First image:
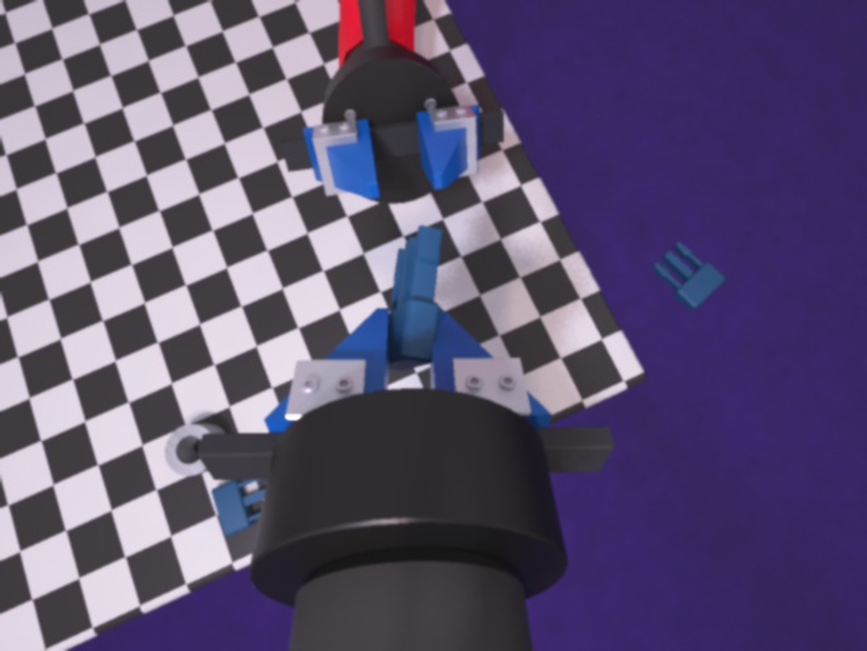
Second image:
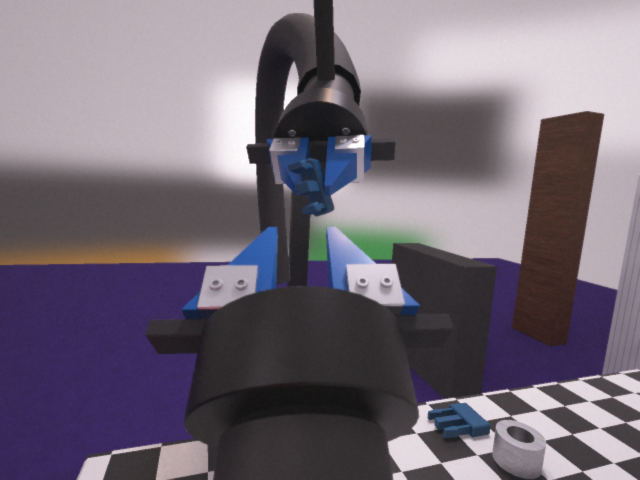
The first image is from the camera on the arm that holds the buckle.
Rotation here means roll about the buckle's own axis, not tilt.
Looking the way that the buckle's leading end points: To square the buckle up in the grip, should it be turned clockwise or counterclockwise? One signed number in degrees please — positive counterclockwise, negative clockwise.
17
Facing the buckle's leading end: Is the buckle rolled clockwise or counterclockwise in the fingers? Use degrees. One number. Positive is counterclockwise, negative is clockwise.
17
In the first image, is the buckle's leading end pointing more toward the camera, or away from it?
away
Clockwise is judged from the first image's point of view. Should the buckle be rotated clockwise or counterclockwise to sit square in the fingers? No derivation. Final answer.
counterclockwise
